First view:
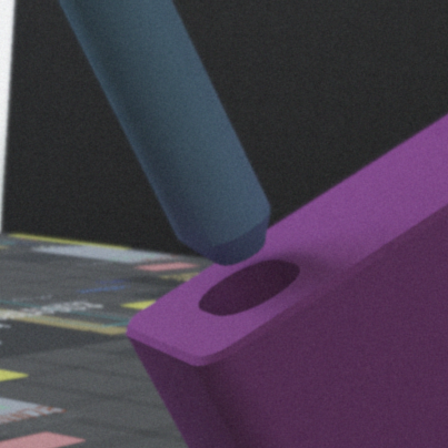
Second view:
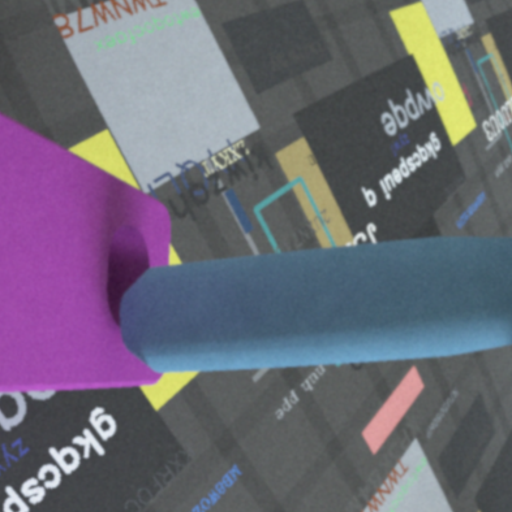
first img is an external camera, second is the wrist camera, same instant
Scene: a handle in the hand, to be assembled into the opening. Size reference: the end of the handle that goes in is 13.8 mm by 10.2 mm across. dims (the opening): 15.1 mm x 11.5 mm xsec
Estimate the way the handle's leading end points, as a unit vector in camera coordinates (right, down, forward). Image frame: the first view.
[0.44, 0.83, 0.35]
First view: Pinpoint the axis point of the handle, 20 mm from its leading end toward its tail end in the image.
(166, 105)
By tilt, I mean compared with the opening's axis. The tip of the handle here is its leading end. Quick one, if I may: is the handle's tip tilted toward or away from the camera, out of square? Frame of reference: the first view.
Away
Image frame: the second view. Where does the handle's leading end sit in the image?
(132, 321)
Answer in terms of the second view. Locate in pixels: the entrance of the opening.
(129, 277)
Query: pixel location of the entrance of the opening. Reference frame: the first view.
(248, 287)
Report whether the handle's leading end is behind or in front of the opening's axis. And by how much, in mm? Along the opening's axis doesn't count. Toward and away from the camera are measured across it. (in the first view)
7 mm behind
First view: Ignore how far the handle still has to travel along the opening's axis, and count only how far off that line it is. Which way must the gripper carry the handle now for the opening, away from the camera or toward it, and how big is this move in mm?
Toward the camera, 7 mm.
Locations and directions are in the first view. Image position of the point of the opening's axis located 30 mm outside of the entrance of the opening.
(131, 60)
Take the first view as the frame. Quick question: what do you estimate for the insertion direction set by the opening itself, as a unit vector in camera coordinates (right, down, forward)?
[0.46, 0.84, 0.30]
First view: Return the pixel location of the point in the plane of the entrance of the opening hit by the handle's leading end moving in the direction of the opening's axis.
(246, 267)
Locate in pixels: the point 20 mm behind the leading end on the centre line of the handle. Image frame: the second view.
(275, 310)
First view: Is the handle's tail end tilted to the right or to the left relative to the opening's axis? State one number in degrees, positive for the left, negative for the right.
-1
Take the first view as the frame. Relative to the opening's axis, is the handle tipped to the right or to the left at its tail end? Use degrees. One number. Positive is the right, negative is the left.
1
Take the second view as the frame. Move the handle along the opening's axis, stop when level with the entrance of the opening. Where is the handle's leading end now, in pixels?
(116, 321)
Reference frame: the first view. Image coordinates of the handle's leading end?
(237, 250)
